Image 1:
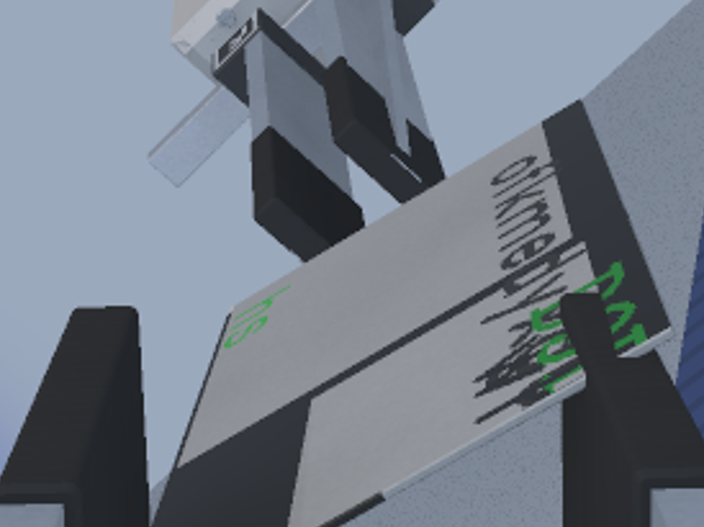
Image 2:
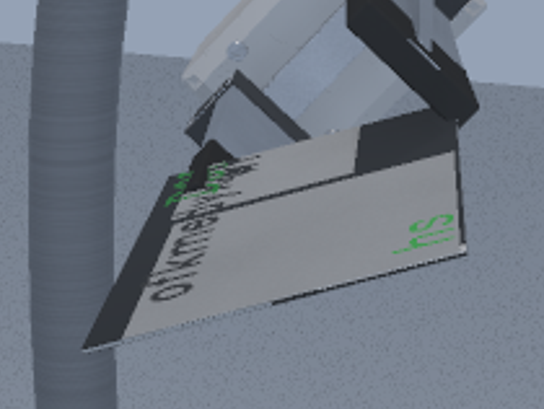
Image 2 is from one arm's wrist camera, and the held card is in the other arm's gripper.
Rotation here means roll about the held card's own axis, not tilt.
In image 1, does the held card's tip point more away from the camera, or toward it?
away
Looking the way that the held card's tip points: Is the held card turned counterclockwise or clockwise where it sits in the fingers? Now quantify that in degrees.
31° counterclockwise
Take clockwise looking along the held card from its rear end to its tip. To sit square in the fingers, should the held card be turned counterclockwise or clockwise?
clockwise
